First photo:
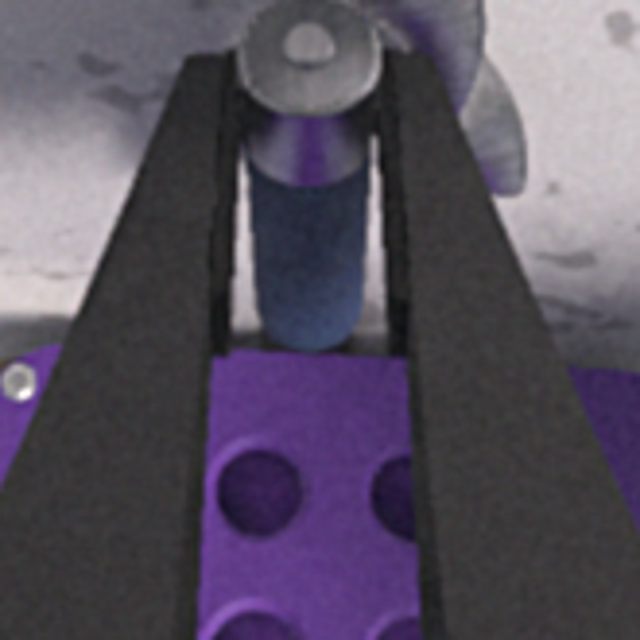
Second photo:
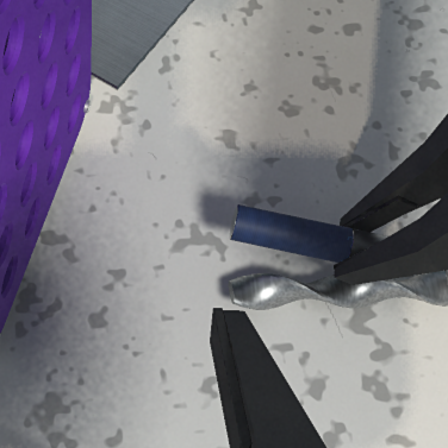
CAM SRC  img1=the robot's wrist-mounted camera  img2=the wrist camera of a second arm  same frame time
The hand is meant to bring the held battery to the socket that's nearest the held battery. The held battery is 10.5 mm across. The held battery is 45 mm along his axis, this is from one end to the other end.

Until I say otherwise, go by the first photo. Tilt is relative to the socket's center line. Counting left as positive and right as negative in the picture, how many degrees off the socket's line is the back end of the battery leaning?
6°

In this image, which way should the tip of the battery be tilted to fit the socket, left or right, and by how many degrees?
Left, 6 degrees

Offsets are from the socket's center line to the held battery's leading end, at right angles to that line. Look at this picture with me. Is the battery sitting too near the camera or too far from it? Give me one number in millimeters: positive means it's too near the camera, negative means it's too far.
-3.4 mm

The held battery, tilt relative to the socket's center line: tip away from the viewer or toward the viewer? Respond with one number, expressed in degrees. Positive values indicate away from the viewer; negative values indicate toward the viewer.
-1

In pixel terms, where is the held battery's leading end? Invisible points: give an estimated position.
[309, 299]

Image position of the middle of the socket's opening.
[259, 487]

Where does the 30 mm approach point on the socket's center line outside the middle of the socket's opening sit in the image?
[279, 412]

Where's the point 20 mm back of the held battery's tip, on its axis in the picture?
[309, 202]

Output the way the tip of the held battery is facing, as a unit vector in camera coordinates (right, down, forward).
[0.00, 0.60, 0.80]

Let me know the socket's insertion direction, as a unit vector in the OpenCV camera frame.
[-0.09, 0.56, 0.82]

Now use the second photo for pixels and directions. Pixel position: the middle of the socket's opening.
[54, 164]

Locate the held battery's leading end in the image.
[233, 221]

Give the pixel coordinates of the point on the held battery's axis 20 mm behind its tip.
[302, 236]

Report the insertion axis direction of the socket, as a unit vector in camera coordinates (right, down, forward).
[-0.95, -0.27, 0.15]

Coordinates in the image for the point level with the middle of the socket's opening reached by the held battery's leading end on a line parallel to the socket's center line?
[53, 172]

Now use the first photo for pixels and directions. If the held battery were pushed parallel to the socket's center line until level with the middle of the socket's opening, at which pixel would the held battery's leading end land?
[267, 460]
